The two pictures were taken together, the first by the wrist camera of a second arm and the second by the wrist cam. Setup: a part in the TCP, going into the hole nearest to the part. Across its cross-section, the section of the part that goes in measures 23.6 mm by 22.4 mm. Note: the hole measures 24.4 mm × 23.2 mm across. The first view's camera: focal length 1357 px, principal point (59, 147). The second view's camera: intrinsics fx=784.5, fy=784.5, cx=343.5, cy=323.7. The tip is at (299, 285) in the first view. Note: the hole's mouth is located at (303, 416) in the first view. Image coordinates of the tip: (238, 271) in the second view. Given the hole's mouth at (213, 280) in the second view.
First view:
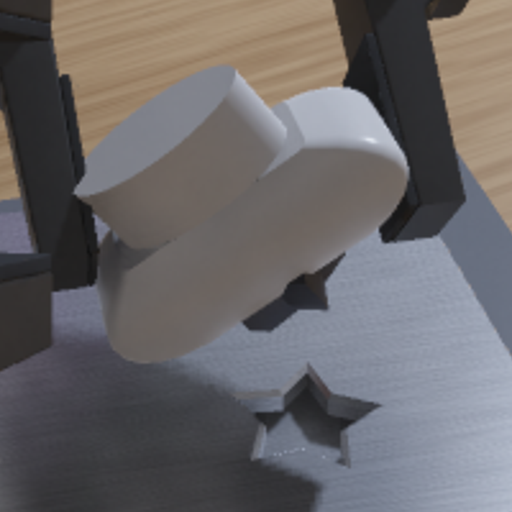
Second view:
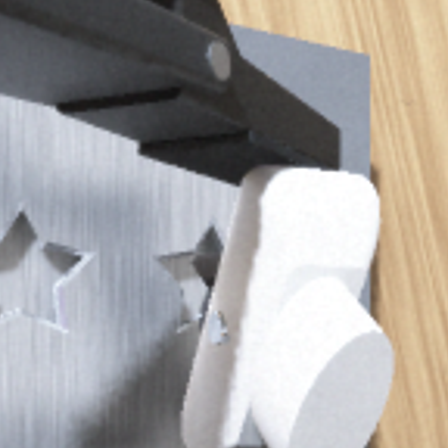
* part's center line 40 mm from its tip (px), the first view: (165, 146)
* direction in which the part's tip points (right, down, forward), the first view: [0.62, 0.61, 0.49]
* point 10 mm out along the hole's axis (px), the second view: (231, 278)
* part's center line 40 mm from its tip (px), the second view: (328, 402)
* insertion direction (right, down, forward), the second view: [-0.53, 0.00, 0.85]
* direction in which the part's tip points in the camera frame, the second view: [-0.44, -0.56, 0.70]
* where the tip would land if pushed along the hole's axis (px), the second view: (189, 278)
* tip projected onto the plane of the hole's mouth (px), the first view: (297, 394)
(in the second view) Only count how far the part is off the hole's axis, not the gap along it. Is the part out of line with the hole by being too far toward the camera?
Yes
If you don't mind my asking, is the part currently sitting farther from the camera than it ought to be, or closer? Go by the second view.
closer
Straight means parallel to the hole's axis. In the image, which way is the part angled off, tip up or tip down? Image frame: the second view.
Tip up
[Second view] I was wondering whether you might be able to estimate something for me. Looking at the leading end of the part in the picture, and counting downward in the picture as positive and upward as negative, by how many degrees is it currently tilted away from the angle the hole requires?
-34°
